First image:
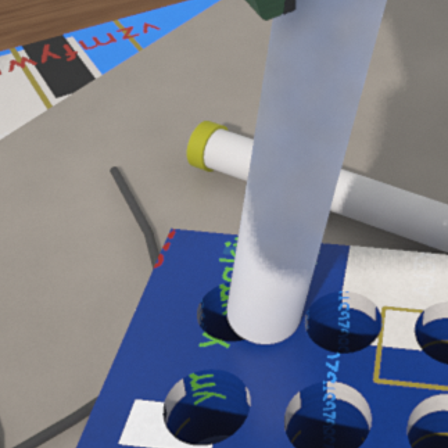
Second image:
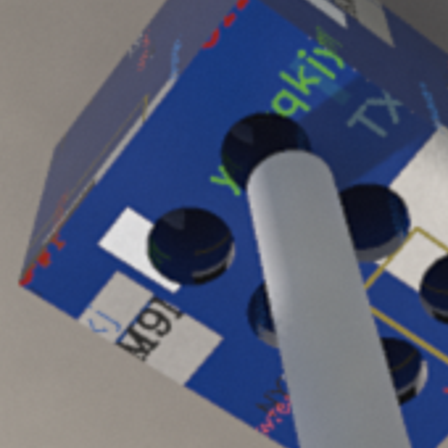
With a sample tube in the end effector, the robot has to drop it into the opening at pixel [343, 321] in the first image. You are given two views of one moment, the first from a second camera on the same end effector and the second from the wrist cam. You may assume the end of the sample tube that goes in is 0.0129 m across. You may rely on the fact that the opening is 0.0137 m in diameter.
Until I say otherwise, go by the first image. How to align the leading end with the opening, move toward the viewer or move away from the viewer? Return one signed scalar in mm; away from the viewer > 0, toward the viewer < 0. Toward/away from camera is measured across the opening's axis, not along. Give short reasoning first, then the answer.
The first image: leading end at (263, 314), opening at (343, 321)
The second image: leading end at (289, 183), opening at (366, 223)
Let g be the gap along the axis, d the offset away from the first image's camera, and s the offset to the right in the first image
s ≈ -14.0 mm
In the first image it looks 1.0 mm out along the axis: 0.63 g + 0.78 d + 0.06 s = 1.0
In the second image it looks -8.0 mm out along the axis: 0.44 g - 0.71 d + 0.55 s = -8.0
Solving: g = 1.4 mm, d = 1.3 mm
So: -1.3
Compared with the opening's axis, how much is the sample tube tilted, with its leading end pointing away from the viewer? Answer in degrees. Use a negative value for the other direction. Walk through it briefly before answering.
If it were straight, the sample tube would be seen about 40° from end-on
It's seen about 34° from end-on
Its back end leans 40 - 34 = 6° toward the viewer, so its leading end points away from the viewer
So: +6
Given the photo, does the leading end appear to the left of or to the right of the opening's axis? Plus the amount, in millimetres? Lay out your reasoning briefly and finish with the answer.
Leading end at (263, 314), opening at (343, 321)
Gap along the axis ≈ 1.3 mm
Pushed straight in, it lands at (264, 319)
Its miss has a component of 79.5 px to the left
Scale that way ≈ 5.7 px/mm
Offset = 79.5 / 5.7 = 13.9 mm
So: Left, 13.9 mm
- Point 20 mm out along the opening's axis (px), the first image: (345, 240)
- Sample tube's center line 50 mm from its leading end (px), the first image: (308, 103)
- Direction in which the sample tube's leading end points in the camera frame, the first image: [-0.21, 0.72, 0.66]
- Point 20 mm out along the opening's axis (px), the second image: (378, 284)
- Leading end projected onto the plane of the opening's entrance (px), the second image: (289, 180)
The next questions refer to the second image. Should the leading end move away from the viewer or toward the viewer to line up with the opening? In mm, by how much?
Away, 9.0 mm
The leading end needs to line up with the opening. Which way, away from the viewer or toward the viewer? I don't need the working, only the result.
Away
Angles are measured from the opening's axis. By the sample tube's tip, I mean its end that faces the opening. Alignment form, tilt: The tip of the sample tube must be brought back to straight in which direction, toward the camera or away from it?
The tip must be brought back 11° away from the camera.
